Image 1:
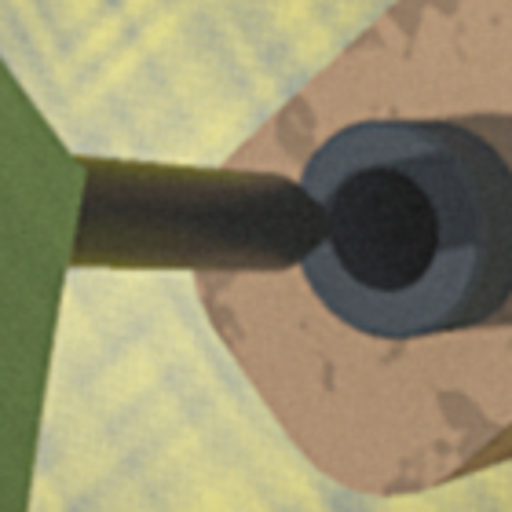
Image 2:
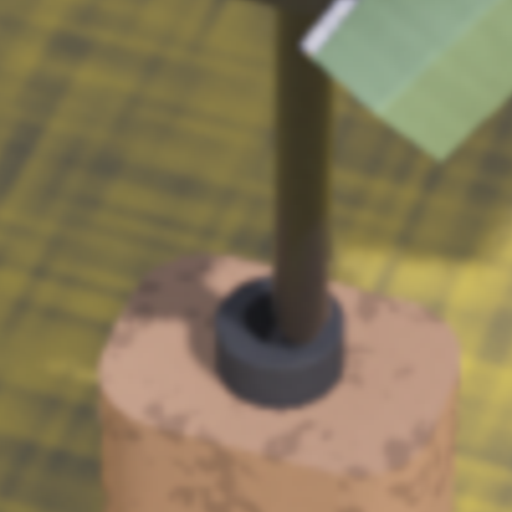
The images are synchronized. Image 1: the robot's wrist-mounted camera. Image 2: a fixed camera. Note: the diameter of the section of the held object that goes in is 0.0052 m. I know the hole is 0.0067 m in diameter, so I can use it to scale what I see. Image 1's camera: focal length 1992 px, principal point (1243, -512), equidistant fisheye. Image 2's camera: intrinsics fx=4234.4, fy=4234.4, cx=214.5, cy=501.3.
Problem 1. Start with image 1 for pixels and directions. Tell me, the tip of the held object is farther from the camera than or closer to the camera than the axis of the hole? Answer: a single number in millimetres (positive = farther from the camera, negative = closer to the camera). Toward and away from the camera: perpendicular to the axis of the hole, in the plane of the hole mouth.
3.7
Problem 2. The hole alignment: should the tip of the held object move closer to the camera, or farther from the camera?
closer
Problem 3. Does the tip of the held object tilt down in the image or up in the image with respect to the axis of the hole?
down
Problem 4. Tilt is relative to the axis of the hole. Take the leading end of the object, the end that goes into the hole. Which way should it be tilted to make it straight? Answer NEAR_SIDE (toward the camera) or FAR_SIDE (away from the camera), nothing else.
FAR_SIDE
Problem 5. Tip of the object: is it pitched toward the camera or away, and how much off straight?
Toward, 3.6°
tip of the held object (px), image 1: (306, 223)
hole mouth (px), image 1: (383, 229)
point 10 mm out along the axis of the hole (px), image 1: (288, 236)
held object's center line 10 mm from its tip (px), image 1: (194, 218)
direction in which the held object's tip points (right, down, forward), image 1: [0.13, 0.34, 0.93]
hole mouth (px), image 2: (280, 318)
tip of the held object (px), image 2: (300, 332)
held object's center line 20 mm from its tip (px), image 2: (303, 187)
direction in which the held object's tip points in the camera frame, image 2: [0.01, 0.59, 0.81]
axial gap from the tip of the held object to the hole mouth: 1.7 mm
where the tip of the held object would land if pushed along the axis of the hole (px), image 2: (300, 345)
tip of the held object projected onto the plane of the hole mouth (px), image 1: (322, 222)
